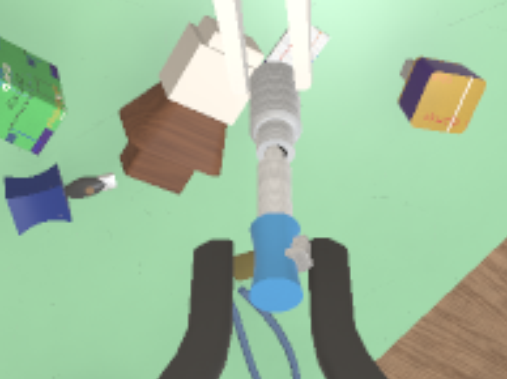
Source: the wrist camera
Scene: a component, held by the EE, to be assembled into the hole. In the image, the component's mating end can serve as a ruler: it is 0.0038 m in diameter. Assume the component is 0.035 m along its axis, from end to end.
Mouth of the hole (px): [275, 154]
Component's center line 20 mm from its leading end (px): [274, 226]
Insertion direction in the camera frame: [0.01, -0.70, 0.71]
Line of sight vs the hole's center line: 41°

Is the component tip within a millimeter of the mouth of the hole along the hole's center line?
Yes
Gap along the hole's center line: 0.1 mm
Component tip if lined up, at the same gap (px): [275, 154]
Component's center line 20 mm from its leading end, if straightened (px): [274, 226]
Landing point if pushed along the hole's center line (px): [273, 149]

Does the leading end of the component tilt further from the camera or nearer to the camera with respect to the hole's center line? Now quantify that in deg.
0°

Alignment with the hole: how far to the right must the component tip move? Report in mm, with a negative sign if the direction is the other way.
0.4

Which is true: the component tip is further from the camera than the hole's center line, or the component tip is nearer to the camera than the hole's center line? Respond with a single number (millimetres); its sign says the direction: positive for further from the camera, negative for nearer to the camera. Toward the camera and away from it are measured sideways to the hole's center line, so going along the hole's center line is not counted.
-1.2

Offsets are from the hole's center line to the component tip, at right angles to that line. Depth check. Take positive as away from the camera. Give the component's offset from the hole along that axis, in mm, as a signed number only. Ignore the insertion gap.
-1.2
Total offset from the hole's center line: 1.3 mm
